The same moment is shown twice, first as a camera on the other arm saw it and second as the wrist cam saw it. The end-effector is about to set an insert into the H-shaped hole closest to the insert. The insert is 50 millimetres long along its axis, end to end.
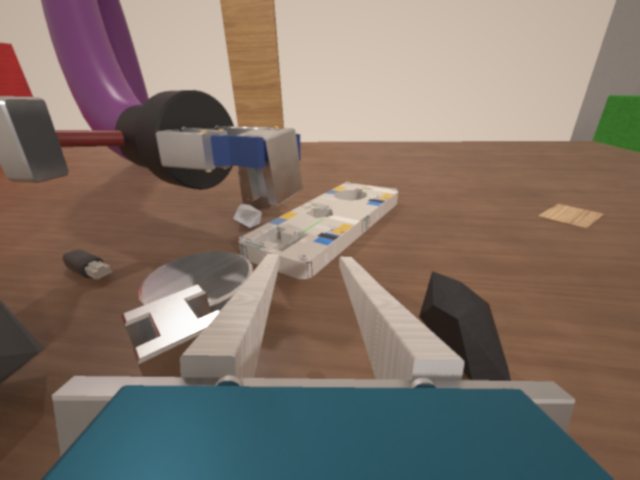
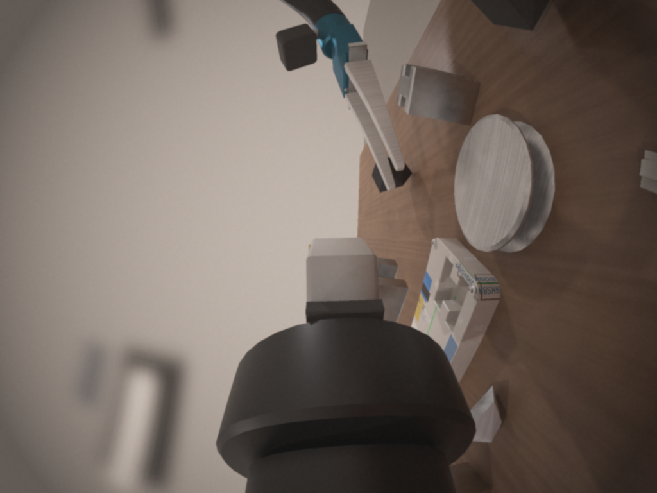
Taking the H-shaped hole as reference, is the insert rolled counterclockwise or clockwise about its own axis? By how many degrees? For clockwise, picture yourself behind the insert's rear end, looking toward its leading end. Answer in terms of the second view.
0 degrees
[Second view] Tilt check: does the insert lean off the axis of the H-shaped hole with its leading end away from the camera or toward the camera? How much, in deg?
away, 4 degrees
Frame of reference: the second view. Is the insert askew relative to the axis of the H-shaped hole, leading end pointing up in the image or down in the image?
down
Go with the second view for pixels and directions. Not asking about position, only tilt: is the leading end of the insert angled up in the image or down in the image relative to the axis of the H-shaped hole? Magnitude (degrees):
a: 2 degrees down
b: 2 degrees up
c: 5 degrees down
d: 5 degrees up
c
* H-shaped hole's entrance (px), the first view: [279, 237]
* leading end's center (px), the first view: [274, 194]
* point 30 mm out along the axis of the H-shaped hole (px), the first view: [276, 205]
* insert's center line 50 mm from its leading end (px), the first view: [263, 132]
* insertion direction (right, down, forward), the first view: [0.03, 0.89, 0.45]
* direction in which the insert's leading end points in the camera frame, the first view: [0.09, 0.85, 0.52]
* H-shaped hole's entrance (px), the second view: [449, 294]
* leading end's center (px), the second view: [395, 295]
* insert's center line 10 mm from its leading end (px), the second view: [380, 294]
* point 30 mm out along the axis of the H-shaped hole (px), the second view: [408, 294]
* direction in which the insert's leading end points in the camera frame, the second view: [0.99, 0.14, 0.08]
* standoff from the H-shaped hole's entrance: 39 mm
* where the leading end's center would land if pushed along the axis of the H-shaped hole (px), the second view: [449, 295]
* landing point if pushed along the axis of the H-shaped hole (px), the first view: [279, 237]
